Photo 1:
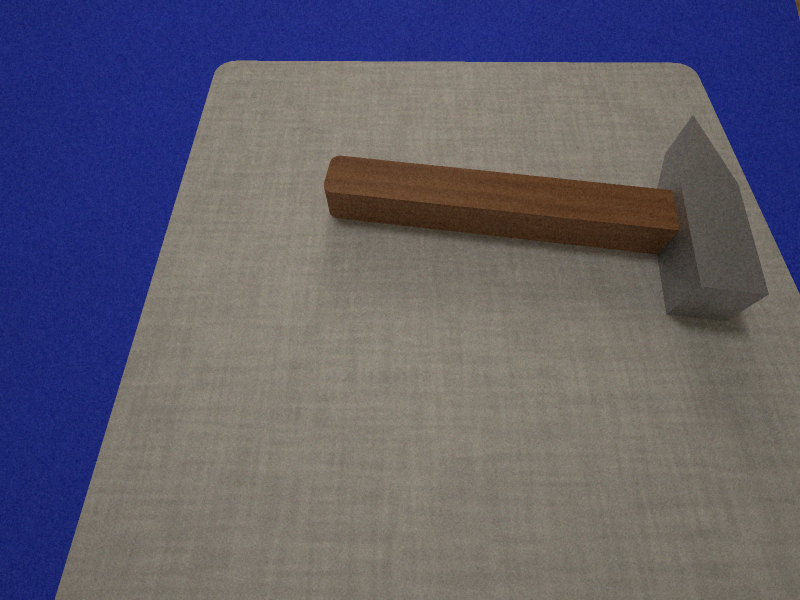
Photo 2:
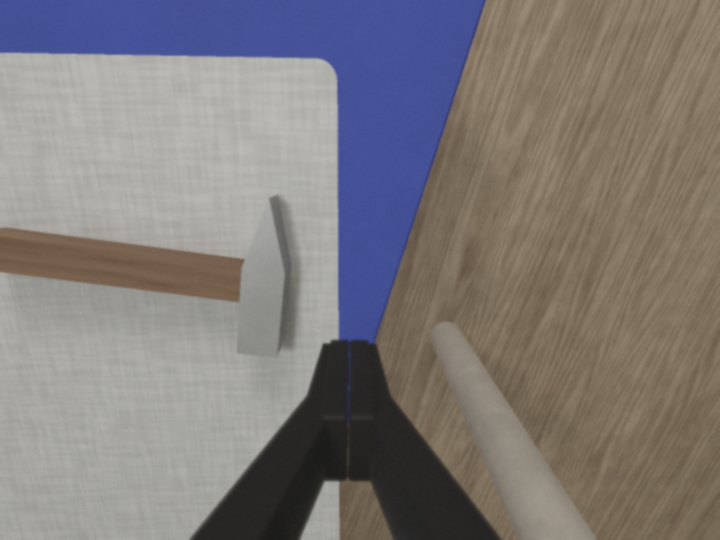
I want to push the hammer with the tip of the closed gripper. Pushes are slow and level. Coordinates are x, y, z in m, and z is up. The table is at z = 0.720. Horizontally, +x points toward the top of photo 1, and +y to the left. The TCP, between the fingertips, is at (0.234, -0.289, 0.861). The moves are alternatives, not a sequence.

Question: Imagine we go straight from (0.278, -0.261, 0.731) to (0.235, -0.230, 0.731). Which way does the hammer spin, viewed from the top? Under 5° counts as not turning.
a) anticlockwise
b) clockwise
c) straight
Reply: a

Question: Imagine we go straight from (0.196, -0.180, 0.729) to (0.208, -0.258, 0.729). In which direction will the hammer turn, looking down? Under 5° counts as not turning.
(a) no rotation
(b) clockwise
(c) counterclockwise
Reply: c

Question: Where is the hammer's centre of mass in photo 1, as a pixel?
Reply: (677, 225)
